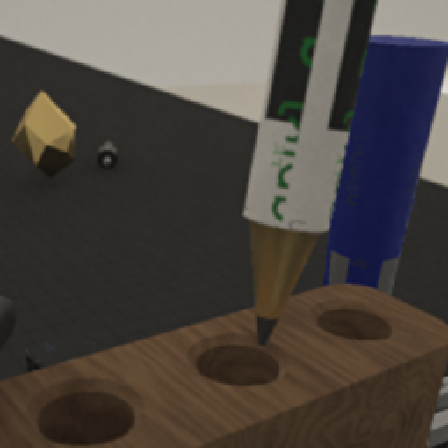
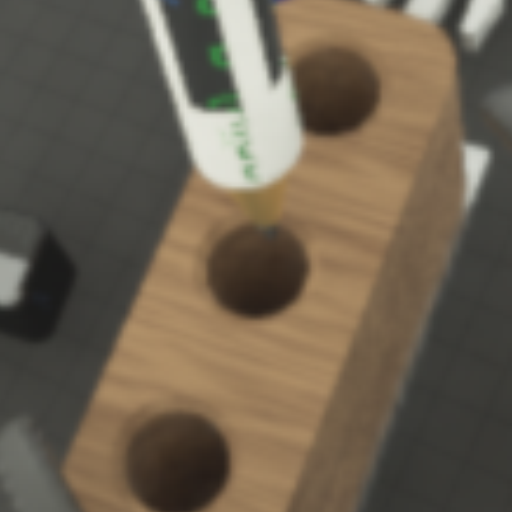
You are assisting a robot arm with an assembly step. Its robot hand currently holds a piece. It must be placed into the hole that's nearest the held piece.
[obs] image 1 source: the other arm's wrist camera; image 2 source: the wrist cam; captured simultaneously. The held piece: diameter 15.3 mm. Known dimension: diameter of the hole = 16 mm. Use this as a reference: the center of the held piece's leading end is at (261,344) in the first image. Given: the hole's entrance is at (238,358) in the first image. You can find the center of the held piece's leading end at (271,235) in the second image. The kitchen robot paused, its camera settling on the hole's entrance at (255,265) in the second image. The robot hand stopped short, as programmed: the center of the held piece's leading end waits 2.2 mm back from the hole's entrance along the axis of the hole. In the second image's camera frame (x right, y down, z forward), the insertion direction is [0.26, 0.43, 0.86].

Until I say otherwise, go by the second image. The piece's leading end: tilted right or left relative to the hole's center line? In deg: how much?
Left, 4°
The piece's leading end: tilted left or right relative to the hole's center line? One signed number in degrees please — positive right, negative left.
-4
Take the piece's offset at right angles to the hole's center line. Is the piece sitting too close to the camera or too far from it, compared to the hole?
Too far
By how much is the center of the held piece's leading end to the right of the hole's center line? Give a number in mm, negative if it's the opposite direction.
4.0
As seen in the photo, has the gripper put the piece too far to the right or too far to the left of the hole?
It has put it too far to the right.
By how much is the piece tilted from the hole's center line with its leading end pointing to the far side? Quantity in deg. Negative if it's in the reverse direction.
-10
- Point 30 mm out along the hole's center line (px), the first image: (251,203)
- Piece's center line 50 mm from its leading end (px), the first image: (316,65)
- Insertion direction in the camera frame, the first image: [-0.04, 0.89, 0.46]
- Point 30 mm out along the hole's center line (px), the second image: (219,184)
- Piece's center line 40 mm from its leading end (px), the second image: (227,69)
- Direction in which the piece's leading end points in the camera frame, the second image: [0.23, 0.59, 0.77]
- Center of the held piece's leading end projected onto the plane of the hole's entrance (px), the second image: (273,241)
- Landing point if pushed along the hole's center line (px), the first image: (260,354)
